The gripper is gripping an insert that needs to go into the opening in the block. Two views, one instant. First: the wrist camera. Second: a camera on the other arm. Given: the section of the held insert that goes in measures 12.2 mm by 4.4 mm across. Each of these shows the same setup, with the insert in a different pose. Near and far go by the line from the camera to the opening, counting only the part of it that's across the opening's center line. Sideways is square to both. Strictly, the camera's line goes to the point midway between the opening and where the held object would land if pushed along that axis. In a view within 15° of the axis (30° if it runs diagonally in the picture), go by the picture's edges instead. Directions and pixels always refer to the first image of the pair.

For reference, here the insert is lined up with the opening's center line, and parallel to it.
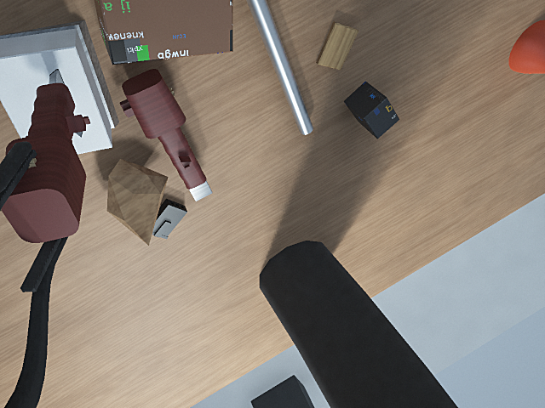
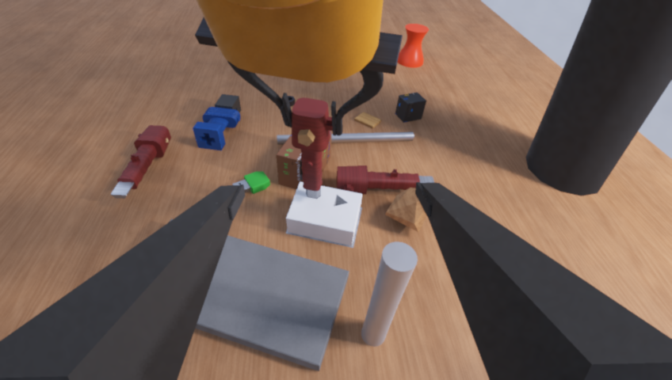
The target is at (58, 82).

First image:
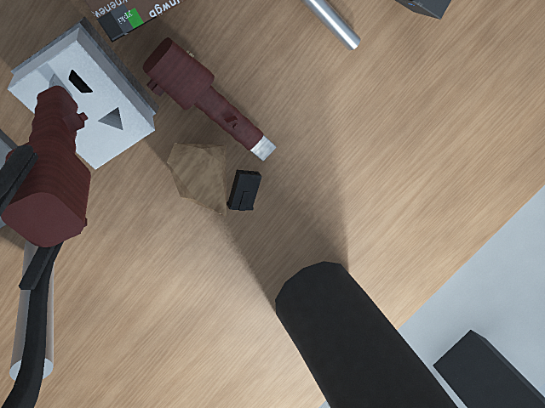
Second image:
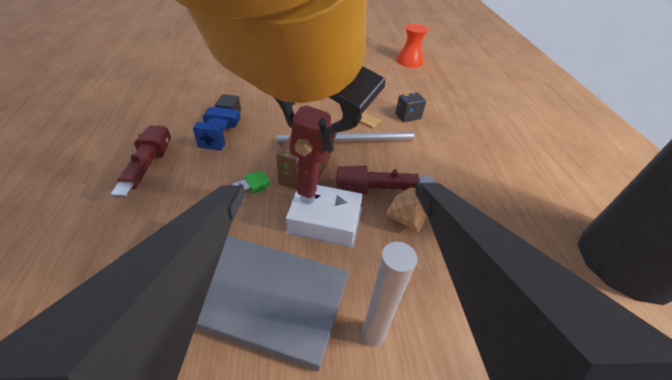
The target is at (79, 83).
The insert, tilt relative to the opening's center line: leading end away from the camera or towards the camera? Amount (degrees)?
Towards, 4.3°
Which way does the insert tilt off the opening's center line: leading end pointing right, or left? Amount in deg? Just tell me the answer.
Left, 3.0°
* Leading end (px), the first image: (59, 86)
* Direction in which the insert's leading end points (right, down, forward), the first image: [-0.30, -0.66, 0.69]

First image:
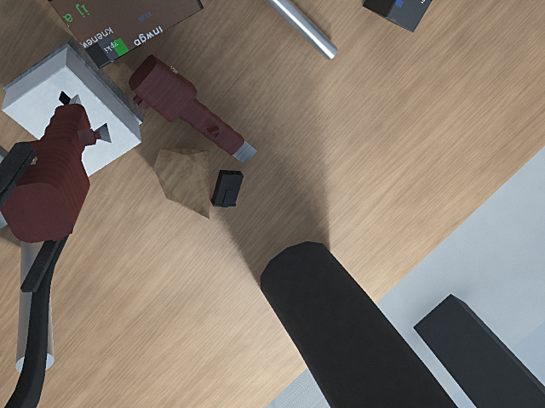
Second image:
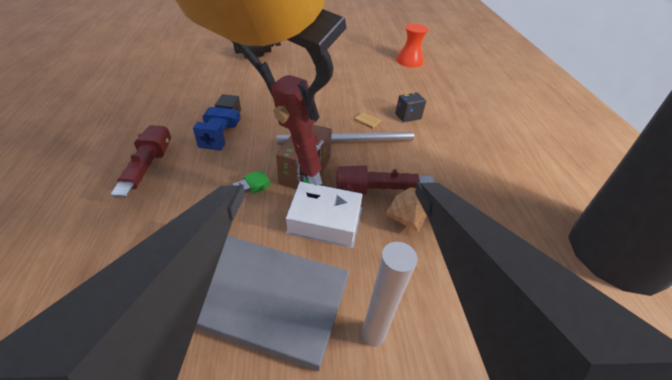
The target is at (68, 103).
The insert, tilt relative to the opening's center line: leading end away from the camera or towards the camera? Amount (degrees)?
Away, 7.3°
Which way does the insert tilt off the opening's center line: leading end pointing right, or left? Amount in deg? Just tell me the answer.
Right, 6.6°
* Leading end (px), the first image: (77, 107)
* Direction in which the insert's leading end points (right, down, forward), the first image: [-0.23, -0.54, 0.81]
